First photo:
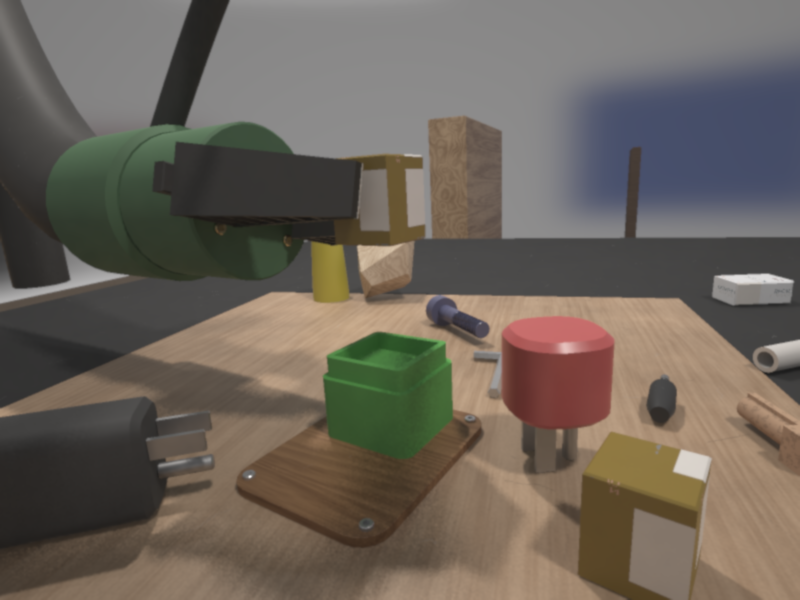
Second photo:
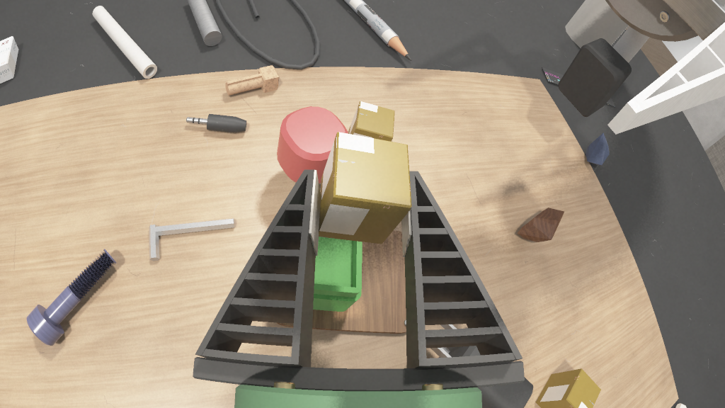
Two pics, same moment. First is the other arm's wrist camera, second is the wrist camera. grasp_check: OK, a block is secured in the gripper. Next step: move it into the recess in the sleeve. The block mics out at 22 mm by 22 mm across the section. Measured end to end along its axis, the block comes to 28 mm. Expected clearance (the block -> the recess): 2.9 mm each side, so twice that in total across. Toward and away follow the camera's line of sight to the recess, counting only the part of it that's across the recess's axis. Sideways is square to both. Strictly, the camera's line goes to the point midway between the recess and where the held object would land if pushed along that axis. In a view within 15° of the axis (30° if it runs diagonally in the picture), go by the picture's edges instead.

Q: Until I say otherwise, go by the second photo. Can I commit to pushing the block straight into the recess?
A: Yes. It's lined up and straight, so push it straight in.
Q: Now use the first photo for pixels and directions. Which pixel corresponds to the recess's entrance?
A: (387, 348)
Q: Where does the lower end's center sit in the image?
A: (381, 241)
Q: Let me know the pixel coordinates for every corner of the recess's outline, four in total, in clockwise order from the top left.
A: (333, 355), (378, 333), (439, 342), (398, 368)
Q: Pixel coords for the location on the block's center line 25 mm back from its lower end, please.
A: (377, 165)
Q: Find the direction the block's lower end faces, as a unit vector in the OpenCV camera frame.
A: [0.05, 0.97, 0.24]
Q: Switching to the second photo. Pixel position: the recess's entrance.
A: (325, 253)
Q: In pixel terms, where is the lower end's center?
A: (350, 211)
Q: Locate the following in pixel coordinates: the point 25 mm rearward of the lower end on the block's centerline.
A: (371, 172)
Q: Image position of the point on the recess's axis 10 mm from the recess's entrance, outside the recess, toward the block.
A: (329, 245)
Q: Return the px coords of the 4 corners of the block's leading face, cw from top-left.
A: (322, 181), (379, 189), (379, 243), (318, 235)
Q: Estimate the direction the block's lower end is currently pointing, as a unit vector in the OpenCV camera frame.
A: [-0.26, 0.46, 0.85]
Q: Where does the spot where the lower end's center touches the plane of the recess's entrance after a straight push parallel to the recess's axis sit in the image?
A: (329, 251)
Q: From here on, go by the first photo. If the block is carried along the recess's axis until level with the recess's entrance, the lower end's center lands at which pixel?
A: (388, 350)
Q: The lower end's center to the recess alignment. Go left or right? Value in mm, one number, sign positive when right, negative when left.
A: -0.2
